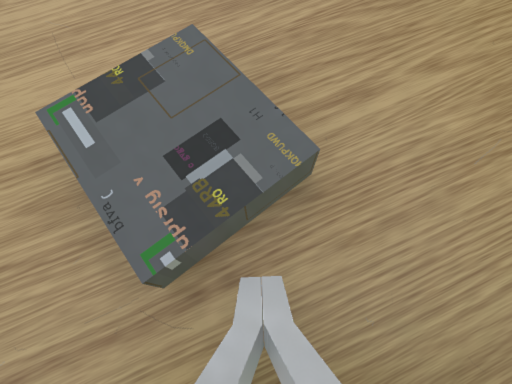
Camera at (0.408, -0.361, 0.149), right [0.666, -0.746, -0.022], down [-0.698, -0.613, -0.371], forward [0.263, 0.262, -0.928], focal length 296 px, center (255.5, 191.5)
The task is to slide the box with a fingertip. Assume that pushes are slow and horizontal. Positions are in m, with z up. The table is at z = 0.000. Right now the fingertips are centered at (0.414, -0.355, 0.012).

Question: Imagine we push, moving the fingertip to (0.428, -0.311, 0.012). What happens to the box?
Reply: It slides along with almost no turn.

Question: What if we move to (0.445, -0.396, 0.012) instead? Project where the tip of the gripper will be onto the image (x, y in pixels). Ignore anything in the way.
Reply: (381, 298)
